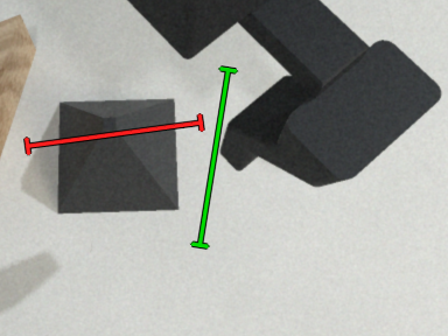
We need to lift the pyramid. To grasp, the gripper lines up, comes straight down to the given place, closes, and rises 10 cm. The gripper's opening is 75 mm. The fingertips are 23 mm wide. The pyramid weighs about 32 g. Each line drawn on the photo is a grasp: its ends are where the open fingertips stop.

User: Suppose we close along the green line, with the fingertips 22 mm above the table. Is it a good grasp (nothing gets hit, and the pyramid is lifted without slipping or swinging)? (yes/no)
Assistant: no
